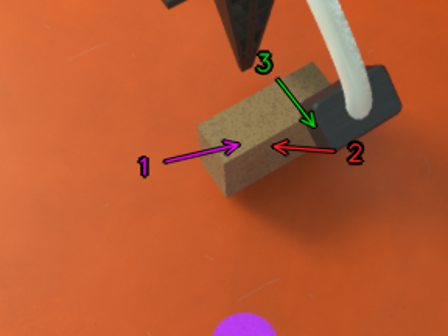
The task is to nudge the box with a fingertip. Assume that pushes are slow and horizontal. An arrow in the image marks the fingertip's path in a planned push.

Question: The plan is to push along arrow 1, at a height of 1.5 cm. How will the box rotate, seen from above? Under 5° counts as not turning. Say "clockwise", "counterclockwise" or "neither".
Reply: neither
